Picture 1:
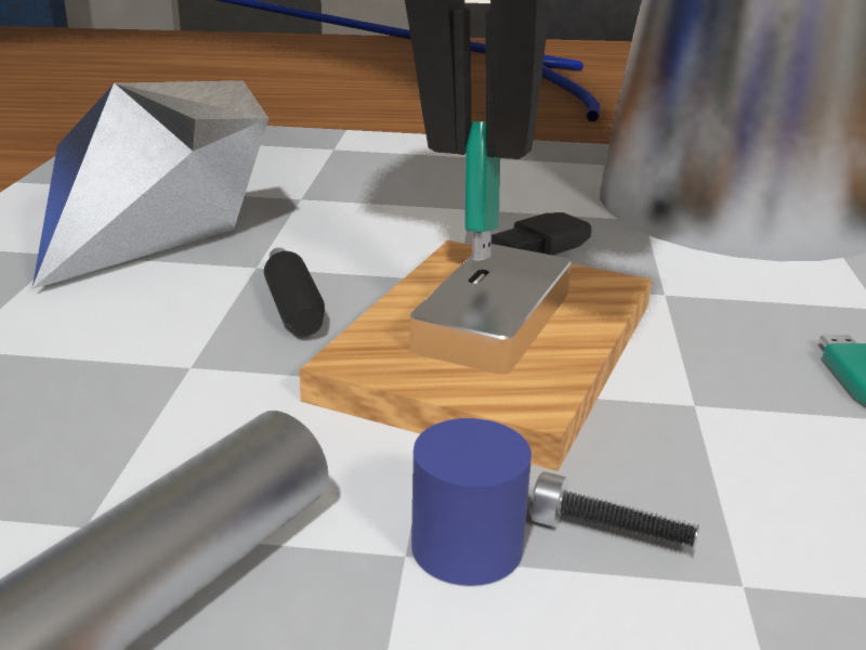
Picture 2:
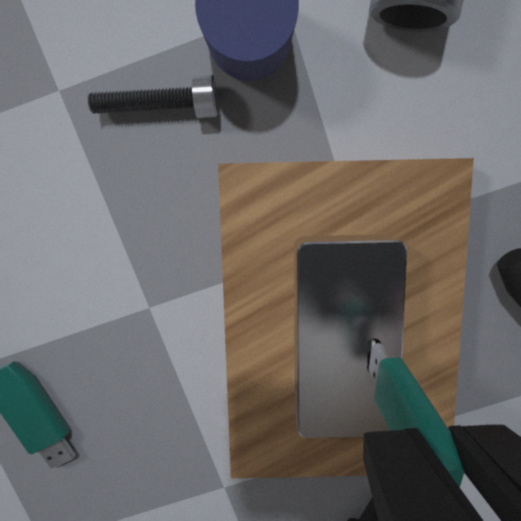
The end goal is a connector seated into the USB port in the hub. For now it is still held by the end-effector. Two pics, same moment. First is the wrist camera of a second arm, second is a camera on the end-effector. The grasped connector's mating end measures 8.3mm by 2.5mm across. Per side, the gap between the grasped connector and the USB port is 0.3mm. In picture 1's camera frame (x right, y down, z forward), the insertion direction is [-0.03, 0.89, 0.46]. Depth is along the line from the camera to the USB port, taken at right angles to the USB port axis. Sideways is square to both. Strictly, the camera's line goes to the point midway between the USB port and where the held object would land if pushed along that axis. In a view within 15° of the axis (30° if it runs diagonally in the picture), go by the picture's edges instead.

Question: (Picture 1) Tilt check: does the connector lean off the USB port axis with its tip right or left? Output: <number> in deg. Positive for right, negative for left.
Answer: 2
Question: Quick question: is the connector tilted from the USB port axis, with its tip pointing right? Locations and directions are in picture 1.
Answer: yes
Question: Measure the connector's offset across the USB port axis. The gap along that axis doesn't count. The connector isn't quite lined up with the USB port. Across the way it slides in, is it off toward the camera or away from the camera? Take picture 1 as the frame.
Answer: toward
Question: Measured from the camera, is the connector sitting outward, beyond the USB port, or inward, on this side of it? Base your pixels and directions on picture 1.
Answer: Inward
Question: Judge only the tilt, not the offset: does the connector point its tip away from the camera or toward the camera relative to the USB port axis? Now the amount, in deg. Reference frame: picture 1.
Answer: toward, 17 degrees
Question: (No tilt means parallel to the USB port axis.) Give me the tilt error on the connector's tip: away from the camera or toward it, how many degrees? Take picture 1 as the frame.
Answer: Toward the camera, 17°
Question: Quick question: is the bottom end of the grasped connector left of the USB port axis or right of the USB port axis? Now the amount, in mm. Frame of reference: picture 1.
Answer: 0 mm
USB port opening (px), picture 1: [478, 276]
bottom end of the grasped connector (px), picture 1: [481, 258]
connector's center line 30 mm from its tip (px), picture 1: [483, 132]
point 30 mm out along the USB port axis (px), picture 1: [484, 158]
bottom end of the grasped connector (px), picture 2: [375, 357]
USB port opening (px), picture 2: [374, 356]
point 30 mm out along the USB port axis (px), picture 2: [418, 428]
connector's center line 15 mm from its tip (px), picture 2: [403, 407]
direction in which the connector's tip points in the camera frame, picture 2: [-0.14, -0.44, 0.89]
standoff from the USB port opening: 6 mm
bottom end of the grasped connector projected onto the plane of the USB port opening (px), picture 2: [368, 347]
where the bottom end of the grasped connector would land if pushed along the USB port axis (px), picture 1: [480, 280]
